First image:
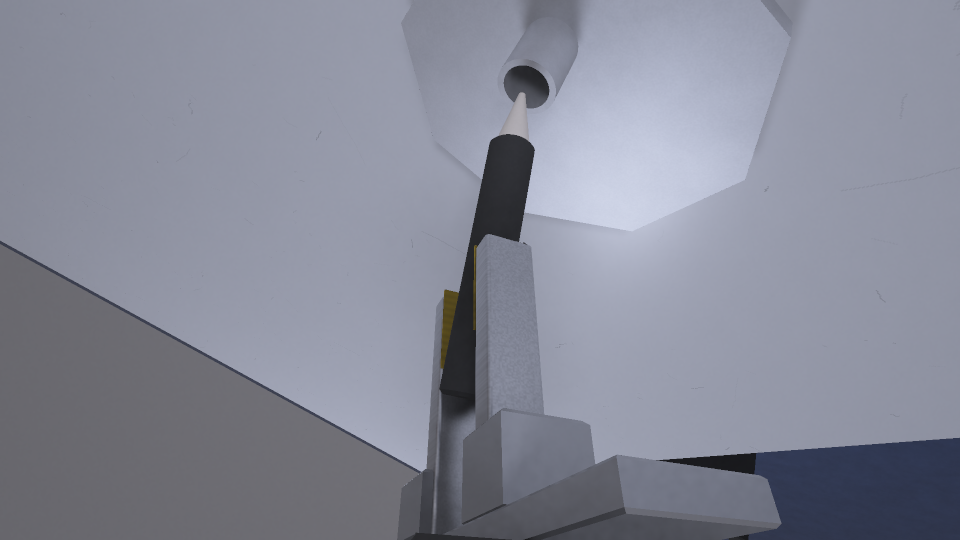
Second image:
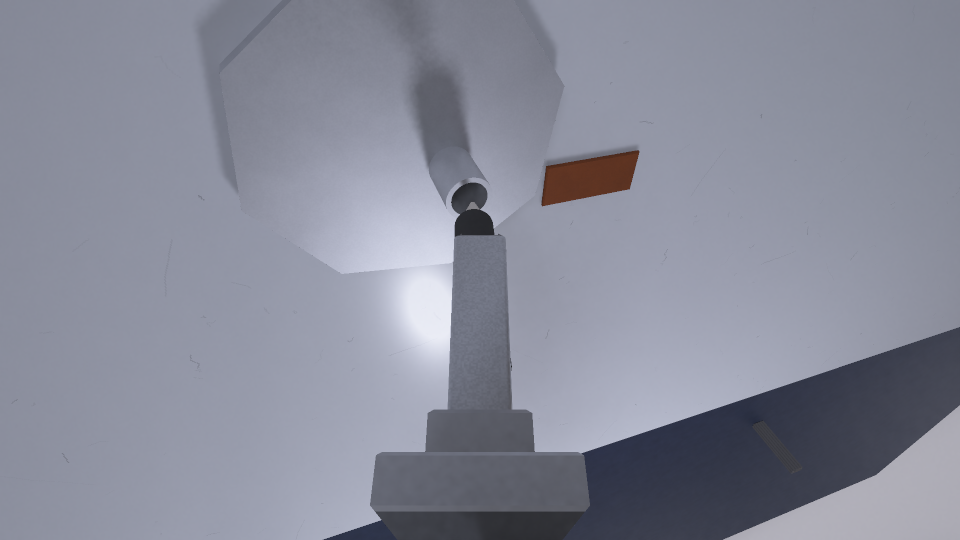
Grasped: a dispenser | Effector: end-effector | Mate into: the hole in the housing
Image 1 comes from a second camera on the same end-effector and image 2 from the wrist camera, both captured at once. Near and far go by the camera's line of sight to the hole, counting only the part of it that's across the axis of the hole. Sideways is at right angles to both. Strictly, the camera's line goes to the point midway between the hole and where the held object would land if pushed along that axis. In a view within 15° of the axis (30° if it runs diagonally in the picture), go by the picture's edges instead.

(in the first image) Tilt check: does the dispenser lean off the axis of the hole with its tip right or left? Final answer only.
left

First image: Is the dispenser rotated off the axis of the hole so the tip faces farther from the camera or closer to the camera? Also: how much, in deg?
closer, 13°

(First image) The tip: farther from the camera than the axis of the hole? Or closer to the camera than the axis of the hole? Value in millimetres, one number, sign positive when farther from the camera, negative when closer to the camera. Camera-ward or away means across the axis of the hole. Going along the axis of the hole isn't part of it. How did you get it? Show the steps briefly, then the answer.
The first image: tip at (522, 94), hole at (526, 87)
The second image: tip at (472, 204), hole at (469, 199)
Let g be the gap along the axis, d the offset away from the first image's camera, and s the offset to the right in the first image
s ≈ 0.0 mm
In the first image it looks 2.4 mm out along the axis: 0.62 g + 0.79 d = 2.4
In the second image it looks 2.3 mm out along the axis: 0.63 g - 0.73 d - 0.27 s = 2.3
Solving: g = 3.8 mm, d = 0.1 mm
Answer: 0.1

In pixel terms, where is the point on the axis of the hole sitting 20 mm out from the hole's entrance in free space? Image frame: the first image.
(504, 125)

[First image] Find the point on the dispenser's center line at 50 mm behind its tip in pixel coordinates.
(494, 241)

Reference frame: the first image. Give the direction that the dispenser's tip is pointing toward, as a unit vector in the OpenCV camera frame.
[0.18, -0.94, 0.29]

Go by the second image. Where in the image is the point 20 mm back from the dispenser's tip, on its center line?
(474, 227)

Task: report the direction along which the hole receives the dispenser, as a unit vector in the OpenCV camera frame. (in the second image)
[-0.33, -0.64, 0.69]

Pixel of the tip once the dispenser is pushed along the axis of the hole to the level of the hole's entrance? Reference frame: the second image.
(469, 199)

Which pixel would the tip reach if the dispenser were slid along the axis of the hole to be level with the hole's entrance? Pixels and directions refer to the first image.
(526, 87)

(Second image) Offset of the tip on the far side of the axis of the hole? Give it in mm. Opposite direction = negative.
0.0
